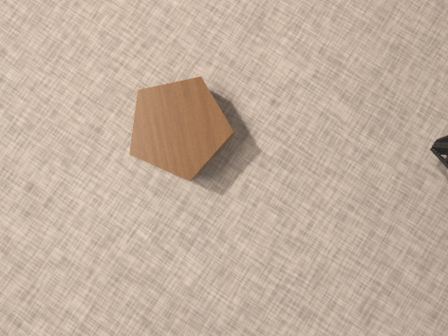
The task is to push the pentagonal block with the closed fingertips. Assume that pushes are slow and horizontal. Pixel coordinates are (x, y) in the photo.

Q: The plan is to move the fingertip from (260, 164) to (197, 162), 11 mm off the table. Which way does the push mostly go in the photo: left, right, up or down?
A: left

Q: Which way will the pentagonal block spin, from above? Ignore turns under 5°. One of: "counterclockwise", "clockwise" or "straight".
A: clockwise
